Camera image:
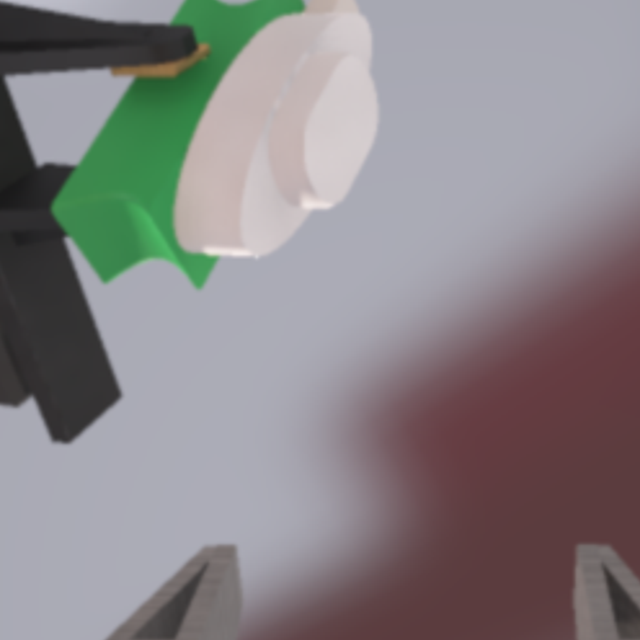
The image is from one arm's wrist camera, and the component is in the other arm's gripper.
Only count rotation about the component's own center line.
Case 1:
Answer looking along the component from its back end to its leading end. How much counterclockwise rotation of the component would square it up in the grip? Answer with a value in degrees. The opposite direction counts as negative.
20
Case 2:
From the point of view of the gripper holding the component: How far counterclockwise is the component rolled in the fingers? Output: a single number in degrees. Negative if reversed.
-20
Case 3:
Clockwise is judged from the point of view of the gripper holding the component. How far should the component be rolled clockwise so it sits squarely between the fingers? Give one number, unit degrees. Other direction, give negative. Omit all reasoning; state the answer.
-20
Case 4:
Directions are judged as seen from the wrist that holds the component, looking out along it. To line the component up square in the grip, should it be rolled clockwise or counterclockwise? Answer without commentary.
Counterclockwise
